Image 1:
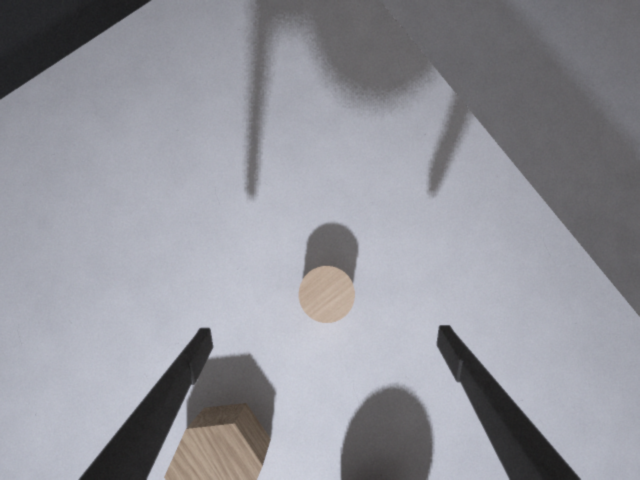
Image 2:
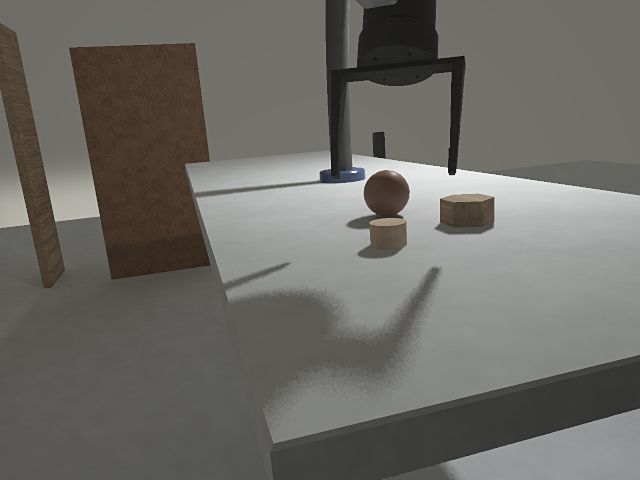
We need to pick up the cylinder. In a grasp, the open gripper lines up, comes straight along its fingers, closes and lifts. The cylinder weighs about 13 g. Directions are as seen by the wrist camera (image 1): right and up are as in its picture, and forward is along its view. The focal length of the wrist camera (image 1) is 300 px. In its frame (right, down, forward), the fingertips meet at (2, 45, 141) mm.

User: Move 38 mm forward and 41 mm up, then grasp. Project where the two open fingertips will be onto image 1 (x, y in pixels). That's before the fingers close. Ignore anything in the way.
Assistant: (234, 248) and (411, 246)

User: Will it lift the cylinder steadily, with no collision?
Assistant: No.

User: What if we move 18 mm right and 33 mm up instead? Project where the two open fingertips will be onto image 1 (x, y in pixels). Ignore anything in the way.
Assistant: (250, 267) and (475, 264)
